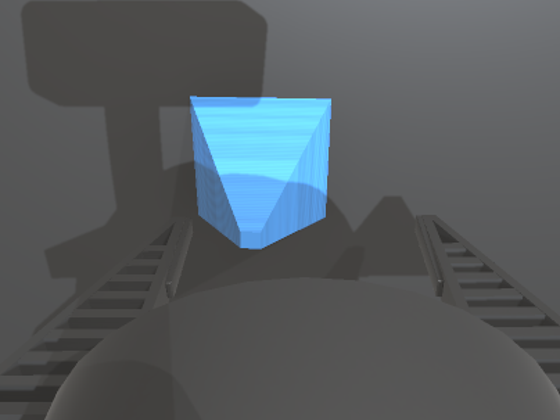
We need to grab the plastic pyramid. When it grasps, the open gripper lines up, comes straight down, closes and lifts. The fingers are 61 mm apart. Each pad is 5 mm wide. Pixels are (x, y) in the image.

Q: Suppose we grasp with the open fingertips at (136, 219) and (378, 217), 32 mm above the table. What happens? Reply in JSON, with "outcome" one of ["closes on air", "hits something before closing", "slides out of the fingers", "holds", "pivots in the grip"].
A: {"outcome": "holds"}
